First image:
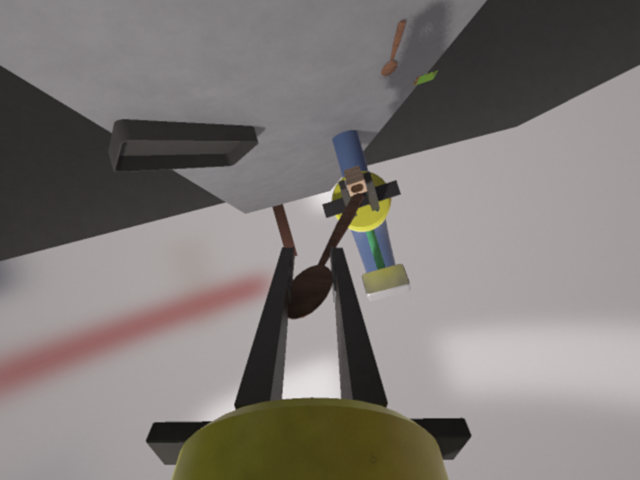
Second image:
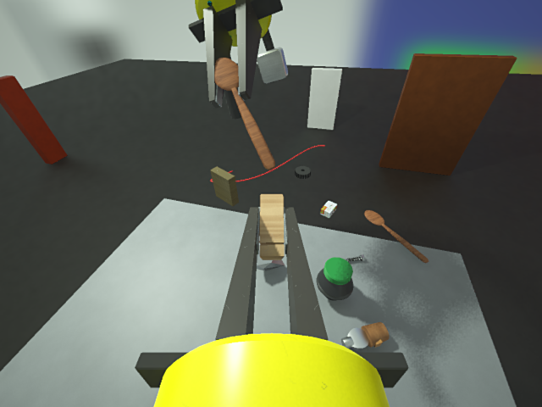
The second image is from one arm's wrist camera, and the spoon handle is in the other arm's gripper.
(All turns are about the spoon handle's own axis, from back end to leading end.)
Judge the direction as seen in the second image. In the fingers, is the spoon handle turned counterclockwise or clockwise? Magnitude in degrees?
17.9° clockwise
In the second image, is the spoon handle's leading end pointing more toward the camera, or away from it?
toward
